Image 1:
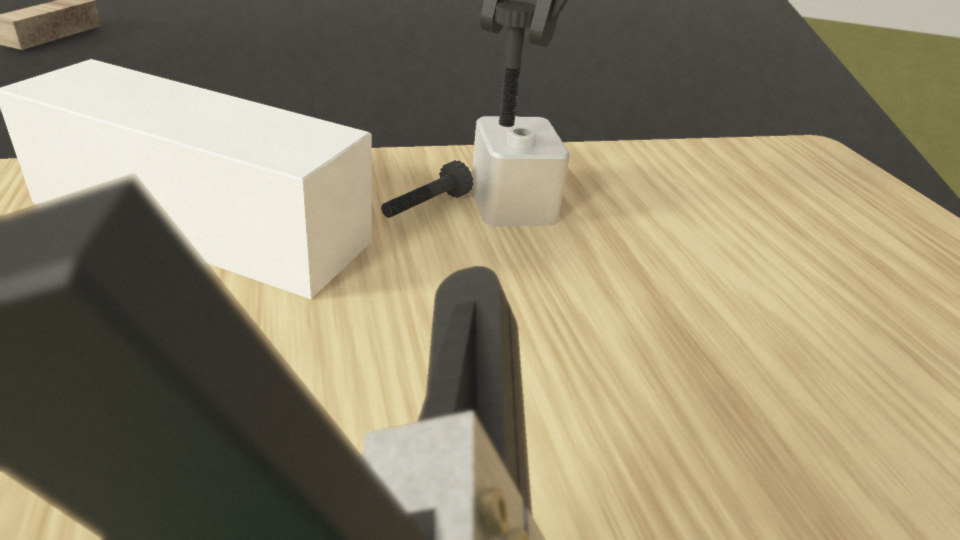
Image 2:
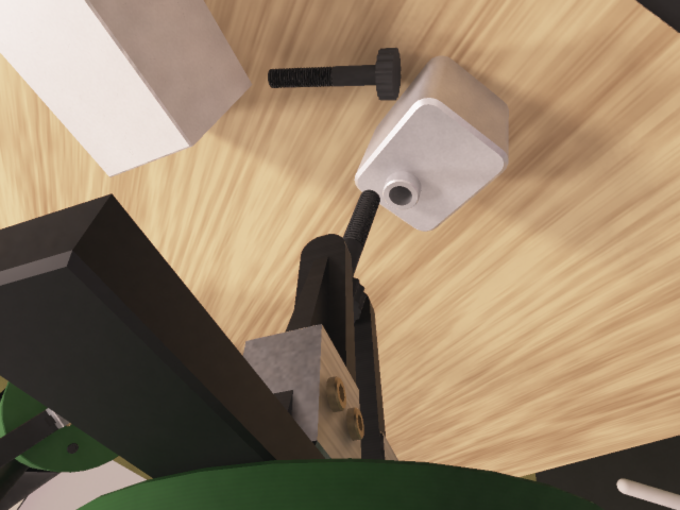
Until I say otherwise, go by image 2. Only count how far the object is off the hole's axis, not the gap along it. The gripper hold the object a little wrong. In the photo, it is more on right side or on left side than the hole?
Left side

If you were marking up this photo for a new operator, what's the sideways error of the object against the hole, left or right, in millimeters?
Left, 7.9 mm

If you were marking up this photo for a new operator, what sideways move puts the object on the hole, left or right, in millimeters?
Right, 7.9 mm
